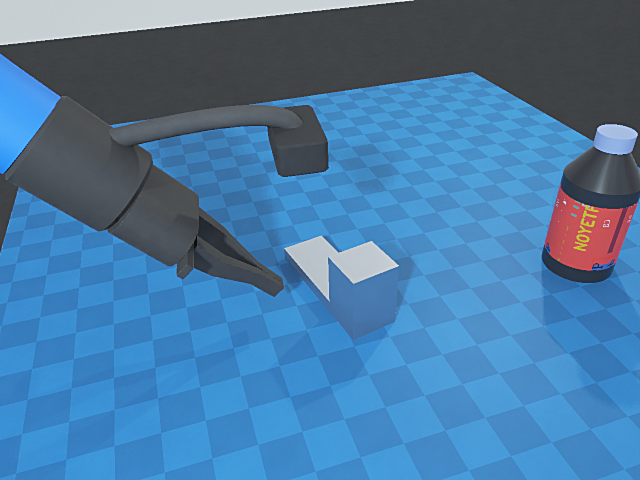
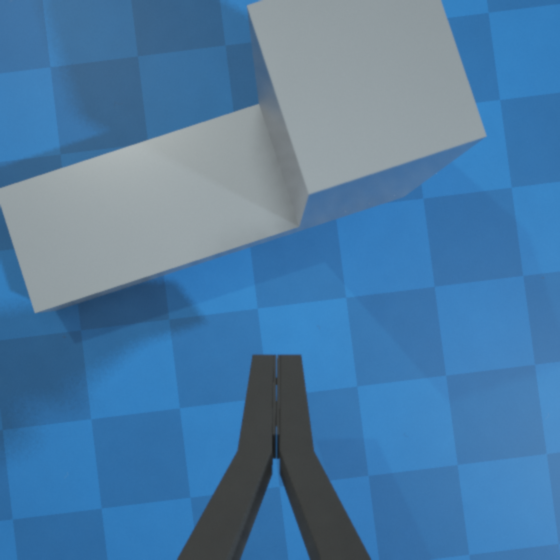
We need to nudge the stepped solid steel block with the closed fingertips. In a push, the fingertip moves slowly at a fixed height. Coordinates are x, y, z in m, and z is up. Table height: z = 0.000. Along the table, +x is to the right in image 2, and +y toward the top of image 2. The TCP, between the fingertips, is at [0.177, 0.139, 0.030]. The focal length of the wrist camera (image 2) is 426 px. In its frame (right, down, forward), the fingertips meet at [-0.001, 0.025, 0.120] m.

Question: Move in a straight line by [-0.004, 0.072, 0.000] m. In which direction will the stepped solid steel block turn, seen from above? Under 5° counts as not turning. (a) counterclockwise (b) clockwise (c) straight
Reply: c

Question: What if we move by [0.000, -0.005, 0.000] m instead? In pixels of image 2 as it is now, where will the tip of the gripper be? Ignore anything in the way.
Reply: [277, 386]
